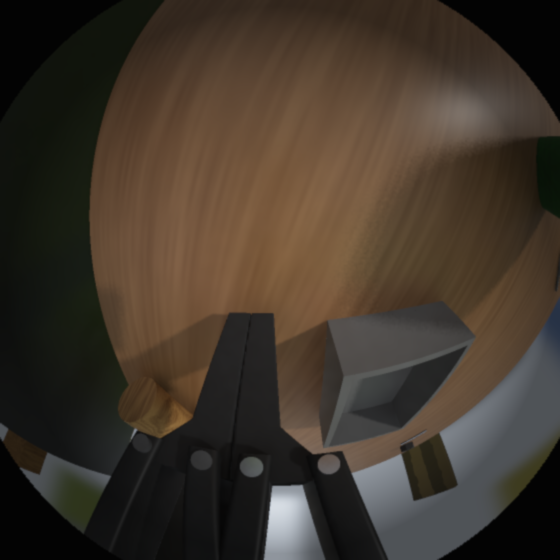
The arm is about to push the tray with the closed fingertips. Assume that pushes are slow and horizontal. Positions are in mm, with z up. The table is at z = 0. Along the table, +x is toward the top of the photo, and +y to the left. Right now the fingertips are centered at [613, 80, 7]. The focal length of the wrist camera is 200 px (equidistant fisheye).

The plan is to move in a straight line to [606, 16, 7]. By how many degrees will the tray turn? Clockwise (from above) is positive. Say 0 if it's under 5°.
27

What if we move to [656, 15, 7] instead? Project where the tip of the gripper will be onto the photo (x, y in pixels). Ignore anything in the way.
[422, 238]
